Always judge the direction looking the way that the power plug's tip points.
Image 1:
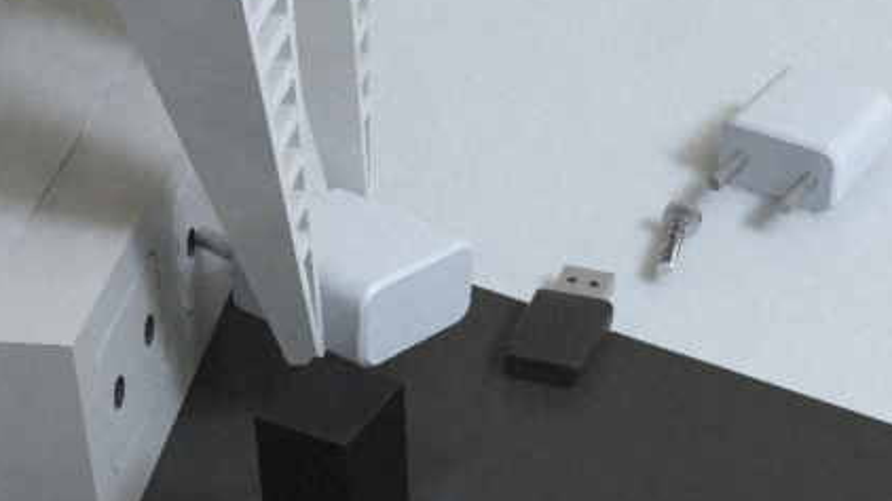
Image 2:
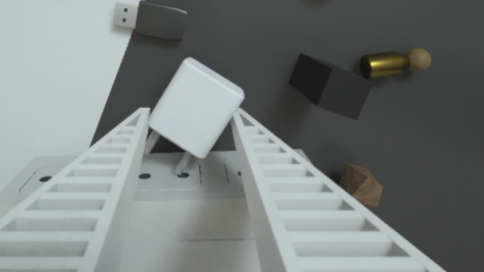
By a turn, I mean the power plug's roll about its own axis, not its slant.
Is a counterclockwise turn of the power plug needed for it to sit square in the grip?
Yes

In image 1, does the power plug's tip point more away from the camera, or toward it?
Away
